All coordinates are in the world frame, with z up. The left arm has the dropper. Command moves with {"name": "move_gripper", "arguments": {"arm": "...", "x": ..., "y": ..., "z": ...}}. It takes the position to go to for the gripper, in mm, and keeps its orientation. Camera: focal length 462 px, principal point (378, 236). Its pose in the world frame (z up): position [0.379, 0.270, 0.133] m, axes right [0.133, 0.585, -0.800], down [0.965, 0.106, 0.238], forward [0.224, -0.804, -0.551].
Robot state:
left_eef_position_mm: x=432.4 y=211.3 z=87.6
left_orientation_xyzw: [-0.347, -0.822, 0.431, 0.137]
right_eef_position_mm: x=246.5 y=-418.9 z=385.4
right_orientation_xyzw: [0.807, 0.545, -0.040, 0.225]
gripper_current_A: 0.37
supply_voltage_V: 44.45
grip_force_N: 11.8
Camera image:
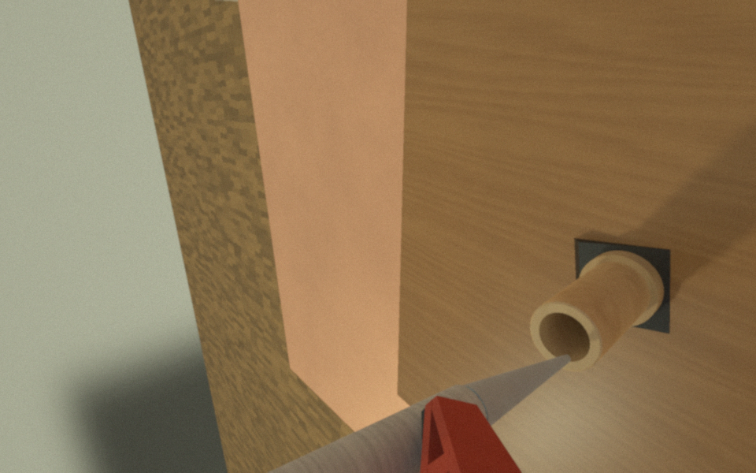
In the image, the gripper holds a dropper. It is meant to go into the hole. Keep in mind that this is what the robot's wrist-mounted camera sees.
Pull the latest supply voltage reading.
44.45 V
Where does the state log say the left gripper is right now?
x=432.4 y=211.3 z=87.6
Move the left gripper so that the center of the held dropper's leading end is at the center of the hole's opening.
{"name": "move_gripper", "arguments": {"arm": "left", "x": 429.4, "y": 208.0, "z": 83.8}}
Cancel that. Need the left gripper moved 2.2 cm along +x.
{"name": "move_gripper", "arguments": {"arm": "left", "x": 454.4, "y": 211.3, "z": 87.6}}
